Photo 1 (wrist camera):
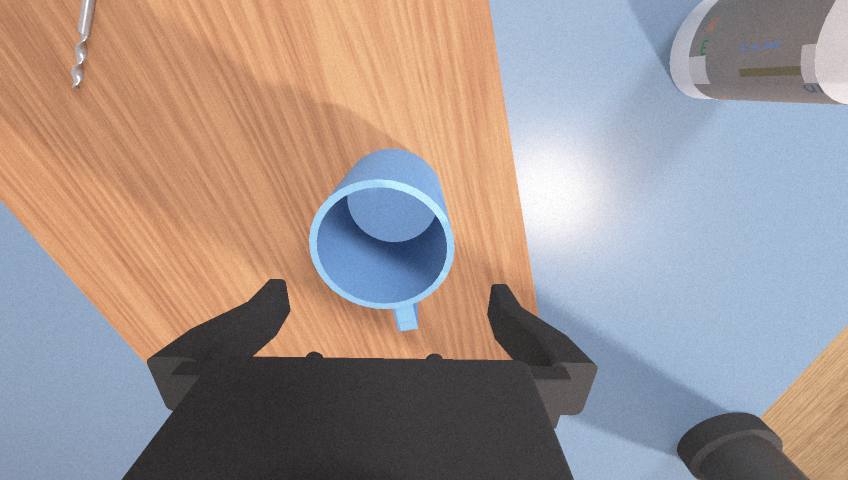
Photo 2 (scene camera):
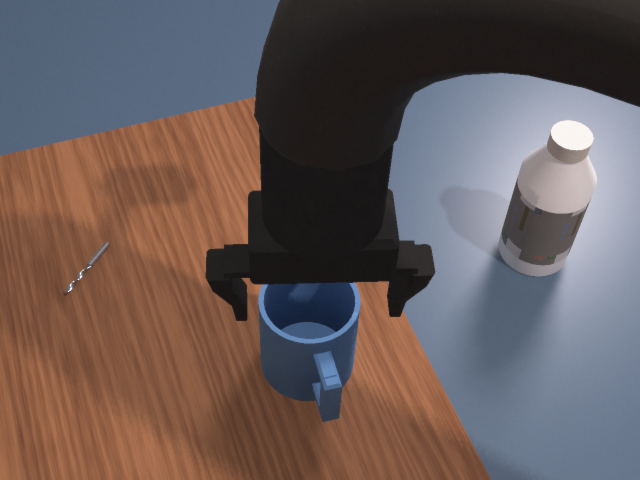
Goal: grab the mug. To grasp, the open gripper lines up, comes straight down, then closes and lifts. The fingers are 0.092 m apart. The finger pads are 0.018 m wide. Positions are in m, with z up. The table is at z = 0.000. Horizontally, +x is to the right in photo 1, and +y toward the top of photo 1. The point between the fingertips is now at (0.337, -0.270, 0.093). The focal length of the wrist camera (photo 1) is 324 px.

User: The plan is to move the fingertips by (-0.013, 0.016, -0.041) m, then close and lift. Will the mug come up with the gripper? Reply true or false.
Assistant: true
